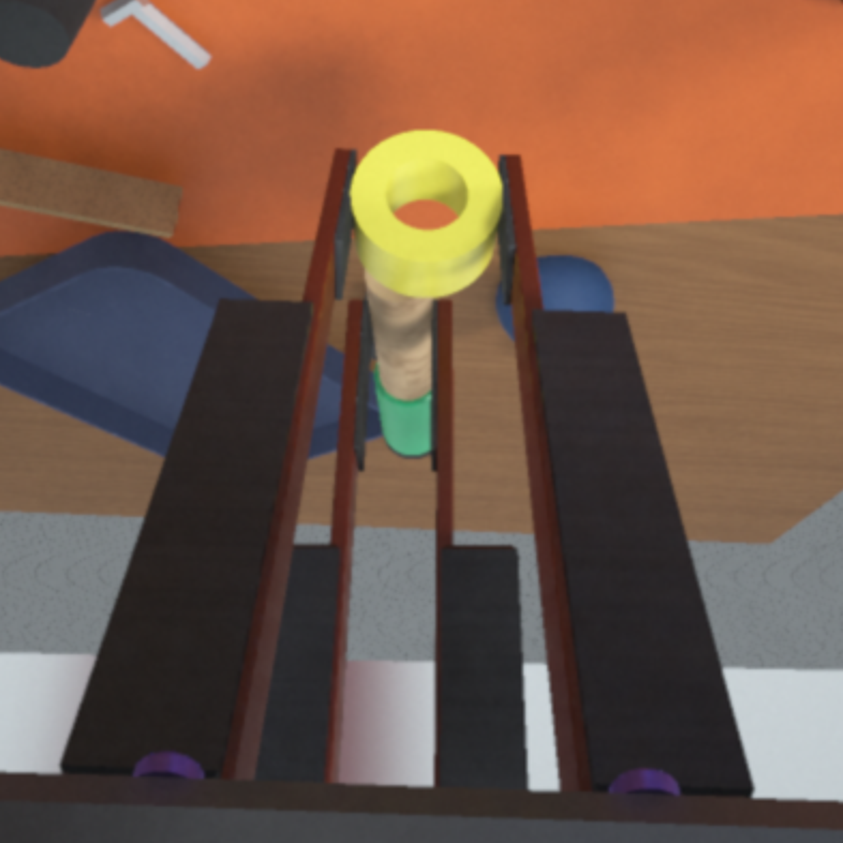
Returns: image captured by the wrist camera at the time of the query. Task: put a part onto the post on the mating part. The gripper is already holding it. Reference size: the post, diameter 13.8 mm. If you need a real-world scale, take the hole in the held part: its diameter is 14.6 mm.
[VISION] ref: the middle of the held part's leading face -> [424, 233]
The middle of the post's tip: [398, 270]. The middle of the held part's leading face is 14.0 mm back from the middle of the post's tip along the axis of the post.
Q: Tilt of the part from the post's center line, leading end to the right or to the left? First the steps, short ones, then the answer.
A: Leading end at [424, 233]
10 mm back along its center line: [426, 206]
If it were straight, that would be at [423, 204]
The difference has a component of 2.5 px to the right
At about 5.6 px/mm, that's 2.5 / 5.6 = 0.4 mm
Its back end leans asin(0.4 / 10) = 2° that way, so its leading end points to the left
Final answer: Left

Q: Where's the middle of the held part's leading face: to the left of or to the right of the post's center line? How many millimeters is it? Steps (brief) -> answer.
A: Leading end at [424, 233], post at [398, 270]
Gap along the axis ≈ 14.0 mm
Pushed straight on, it lands at [426, 268]
Its miss has a component of 27.4 px to the right
Scale that way ≈ 5.03 px/mm
Offset = 27.4 / 5.03 = 5.4 mm
Final answer: Right, 5.4 mm

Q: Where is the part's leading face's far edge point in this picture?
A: [420, 172]
